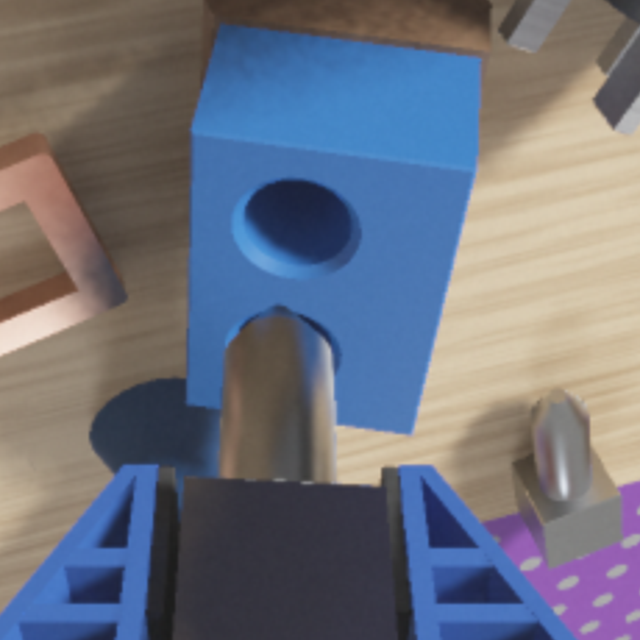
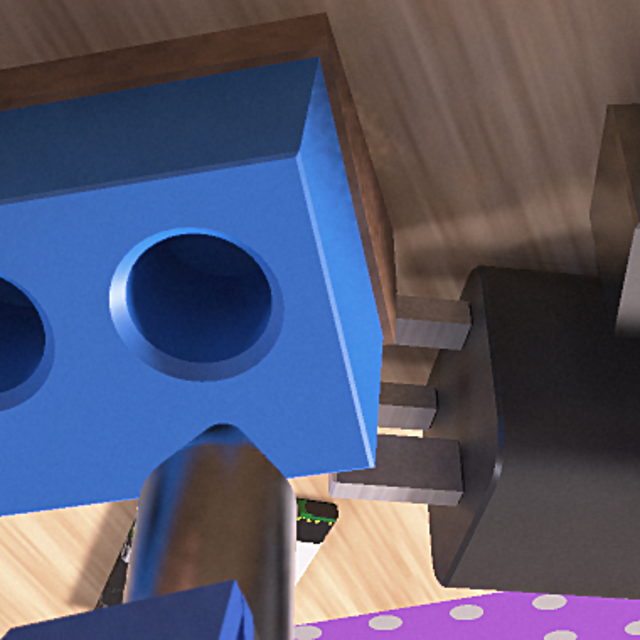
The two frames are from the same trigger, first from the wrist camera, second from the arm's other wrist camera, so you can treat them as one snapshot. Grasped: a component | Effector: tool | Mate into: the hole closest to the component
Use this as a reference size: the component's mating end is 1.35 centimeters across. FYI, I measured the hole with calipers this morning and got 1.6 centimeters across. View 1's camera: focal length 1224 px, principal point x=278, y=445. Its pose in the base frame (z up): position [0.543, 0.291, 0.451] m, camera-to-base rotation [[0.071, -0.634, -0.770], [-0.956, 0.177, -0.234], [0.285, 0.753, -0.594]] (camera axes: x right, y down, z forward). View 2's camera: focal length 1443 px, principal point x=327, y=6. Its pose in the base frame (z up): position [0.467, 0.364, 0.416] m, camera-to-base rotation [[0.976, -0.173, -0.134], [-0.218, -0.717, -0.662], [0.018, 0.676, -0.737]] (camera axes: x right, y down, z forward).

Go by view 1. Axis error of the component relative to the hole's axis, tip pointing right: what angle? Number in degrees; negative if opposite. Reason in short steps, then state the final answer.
Tip at x=277, y=317
30 mm back along its center line: x=277, y=498
If it were straight, that would be at x=245, y=503
The difference has a component of 31.3 px right
At about 8.98 px/mm, that's 31.3 / 8.98 = 3.5 mm
Its back end leans asin(3.5 / 30) = 7° that way, so its tip points left
Answer: -7
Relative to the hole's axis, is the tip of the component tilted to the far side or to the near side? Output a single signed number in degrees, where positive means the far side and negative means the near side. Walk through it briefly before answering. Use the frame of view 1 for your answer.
Tip at x=277, y=317
30 mm back along its center line: x=277, y=498
If it were straight, that would be at x=245, y=503
The difference has a component of 8.6 px to the near side
At about 5.4 px/mm, that's 8.6 / 5.4 = 1.6 mm
Its back end leans asin(1.6 / 30) = 3° that way, so its tip points to the far side
Answer: +3
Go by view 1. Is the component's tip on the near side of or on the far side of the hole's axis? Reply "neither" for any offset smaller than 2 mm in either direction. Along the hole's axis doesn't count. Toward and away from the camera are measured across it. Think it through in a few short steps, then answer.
View 1: tip at x=277, y=317, hole at x=296, y=230
View 2: tip at x=223, y=441, hole at x=196, y=306
Let g be the gap along the axis, d the offset away from view 1's camera, and s the offset to the right in view 1
s ≈ -0.4 mm
In view 1 it looks 11.1 mm out along the axis: 0.65 g + 0.76 d = 11.1
In view 2 it looks 5.8 mm across the axis (right is positive): -0.91 d + 0.42 s = 5.8
Solving: g = 24.7 mm, d = -6.6 mm
Answer: near side
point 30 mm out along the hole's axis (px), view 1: x=270, y=381
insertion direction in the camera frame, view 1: [0.12, -0.76, 0.64]
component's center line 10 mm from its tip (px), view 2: x=216, y=525
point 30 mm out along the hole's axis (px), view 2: x=142, y=487
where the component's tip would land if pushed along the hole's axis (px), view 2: x=256, y=296
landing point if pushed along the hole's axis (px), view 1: x=299, y=193
